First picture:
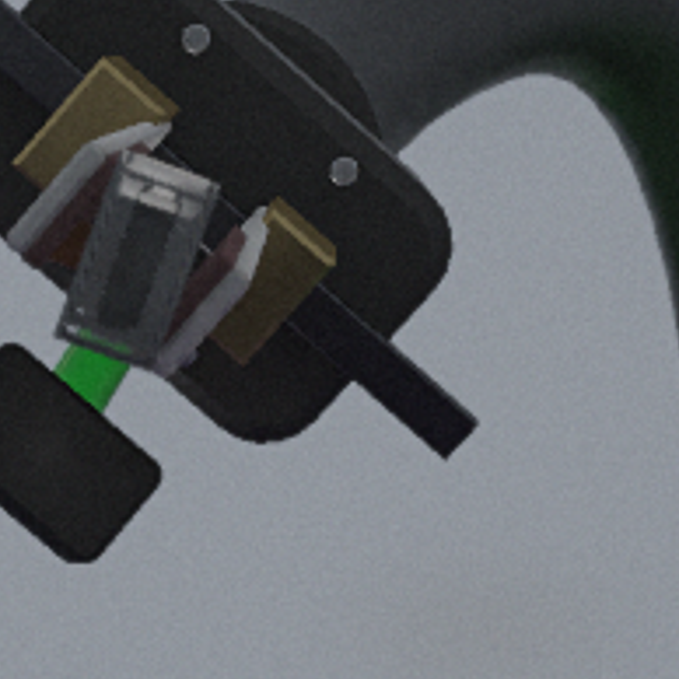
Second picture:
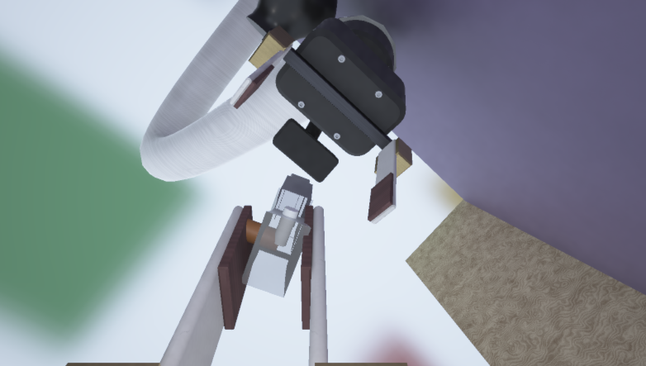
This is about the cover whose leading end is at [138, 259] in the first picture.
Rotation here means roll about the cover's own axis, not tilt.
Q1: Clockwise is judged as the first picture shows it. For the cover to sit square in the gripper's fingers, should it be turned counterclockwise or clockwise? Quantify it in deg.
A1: clockwise, 21°
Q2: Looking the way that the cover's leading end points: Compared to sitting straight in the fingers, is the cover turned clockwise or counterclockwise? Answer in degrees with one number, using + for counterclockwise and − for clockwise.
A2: -21
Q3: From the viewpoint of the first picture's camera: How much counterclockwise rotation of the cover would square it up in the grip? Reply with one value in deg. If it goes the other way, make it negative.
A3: -21
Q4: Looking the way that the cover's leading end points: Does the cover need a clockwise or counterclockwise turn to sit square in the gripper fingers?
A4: counterclockwise
